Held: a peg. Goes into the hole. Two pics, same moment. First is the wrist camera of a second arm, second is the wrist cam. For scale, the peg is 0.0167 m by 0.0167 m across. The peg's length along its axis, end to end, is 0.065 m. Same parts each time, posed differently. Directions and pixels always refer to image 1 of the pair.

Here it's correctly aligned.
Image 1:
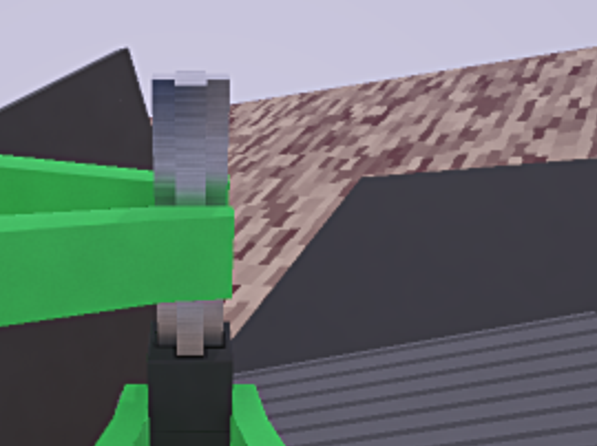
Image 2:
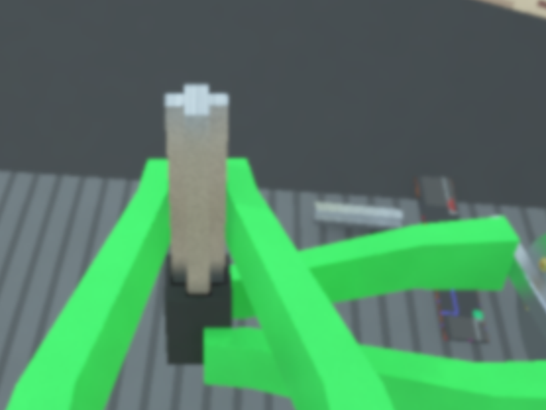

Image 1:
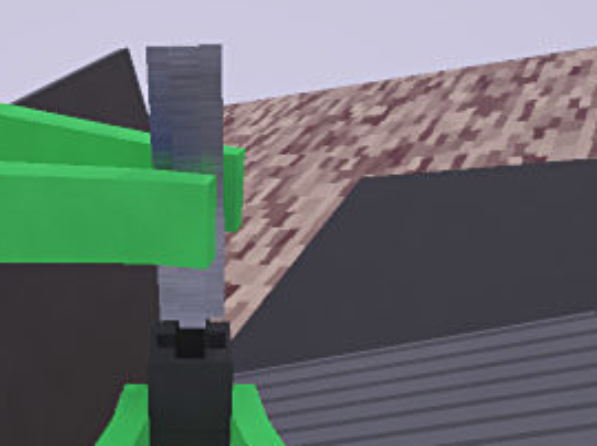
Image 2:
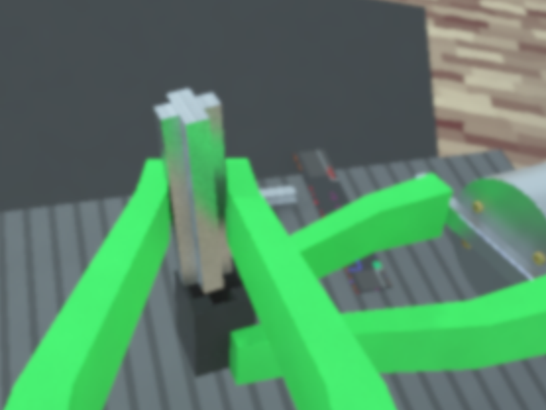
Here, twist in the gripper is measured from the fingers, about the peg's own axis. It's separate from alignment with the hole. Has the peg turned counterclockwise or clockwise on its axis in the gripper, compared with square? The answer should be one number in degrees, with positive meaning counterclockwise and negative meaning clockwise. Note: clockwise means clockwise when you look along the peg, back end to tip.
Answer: 19

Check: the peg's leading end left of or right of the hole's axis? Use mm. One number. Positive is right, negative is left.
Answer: 0.6

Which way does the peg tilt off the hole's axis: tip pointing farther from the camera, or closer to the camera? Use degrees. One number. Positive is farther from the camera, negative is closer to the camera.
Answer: -5

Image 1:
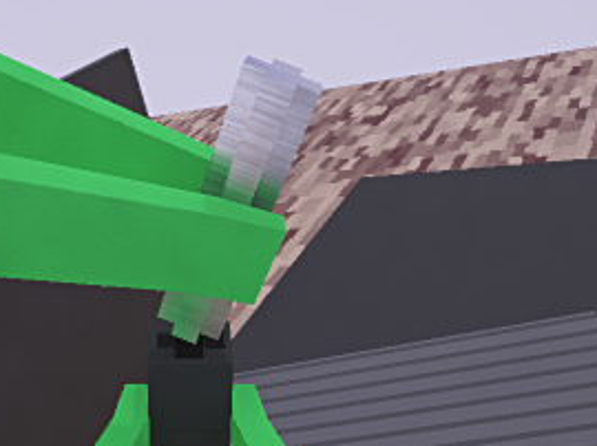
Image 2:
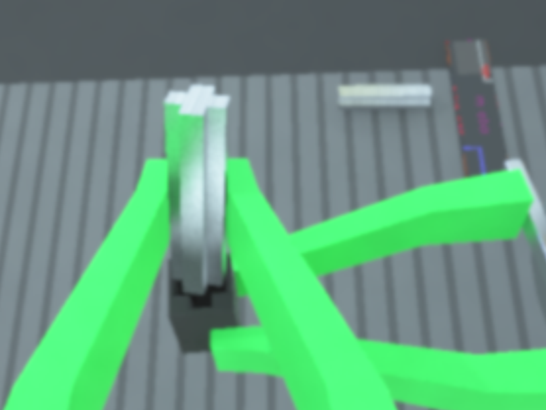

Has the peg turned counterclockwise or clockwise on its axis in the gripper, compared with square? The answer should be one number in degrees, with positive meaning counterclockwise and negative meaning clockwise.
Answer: -12

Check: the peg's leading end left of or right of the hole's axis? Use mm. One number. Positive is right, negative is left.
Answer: 0.0

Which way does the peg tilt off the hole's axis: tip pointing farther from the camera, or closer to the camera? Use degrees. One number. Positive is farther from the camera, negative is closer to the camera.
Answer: 8

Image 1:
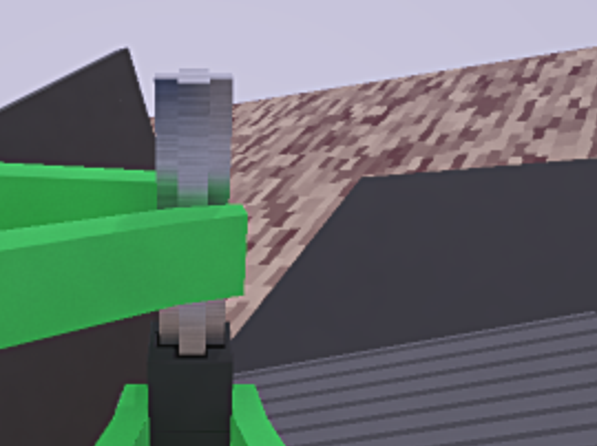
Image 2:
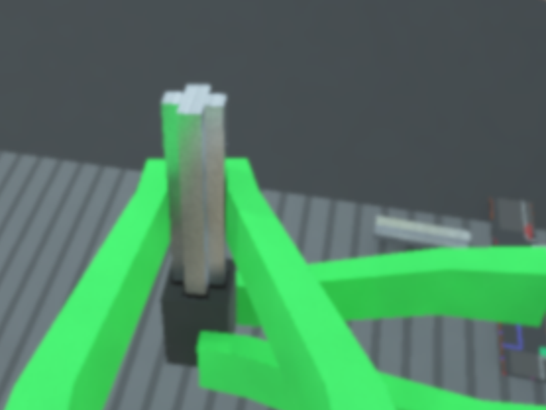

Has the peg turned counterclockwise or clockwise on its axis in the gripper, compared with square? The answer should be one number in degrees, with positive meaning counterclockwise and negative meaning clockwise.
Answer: -10

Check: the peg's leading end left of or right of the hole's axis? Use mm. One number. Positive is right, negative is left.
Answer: 0.5

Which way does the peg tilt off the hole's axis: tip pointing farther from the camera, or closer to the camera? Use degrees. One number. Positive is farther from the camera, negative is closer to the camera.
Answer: 0

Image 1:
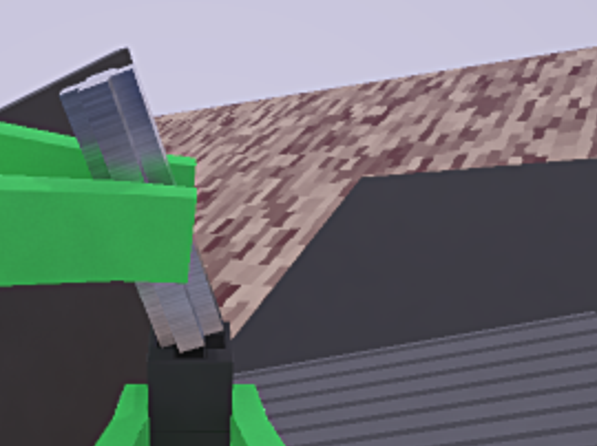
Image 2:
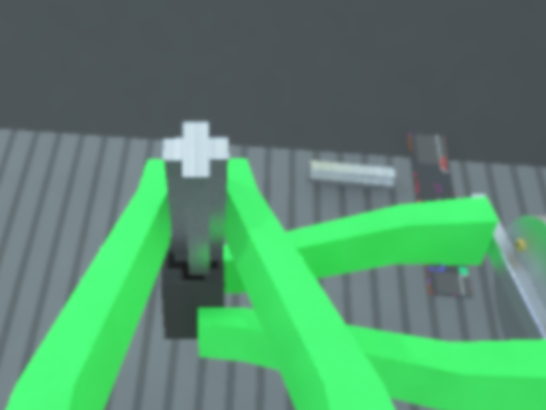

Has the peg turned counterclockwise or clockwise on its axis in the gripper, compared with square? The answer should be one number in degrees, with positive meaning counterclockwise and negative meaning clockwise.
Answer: 0

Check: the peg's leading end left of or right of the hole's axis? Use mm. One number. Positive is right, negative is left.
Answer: 0.5

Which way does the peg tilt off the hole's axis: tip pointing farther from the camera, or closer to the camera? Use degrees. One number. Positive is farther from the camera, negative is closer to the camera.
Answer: -1
